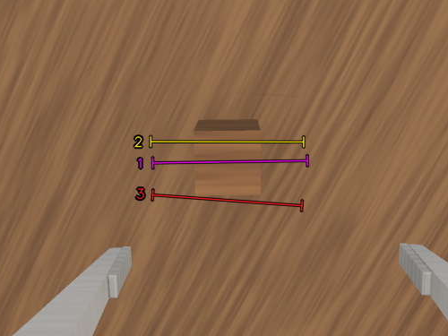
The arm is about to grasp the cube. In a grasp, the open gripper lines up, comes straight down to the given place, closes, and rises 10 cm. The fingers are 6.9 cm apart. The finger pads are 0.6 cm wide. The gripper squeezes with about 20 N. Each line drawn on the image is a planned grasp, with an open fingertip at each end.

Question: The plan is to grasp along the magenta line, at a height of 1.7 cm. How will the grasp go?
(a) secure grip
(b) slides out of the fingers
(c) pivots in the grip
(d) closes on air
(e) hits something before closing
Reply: a
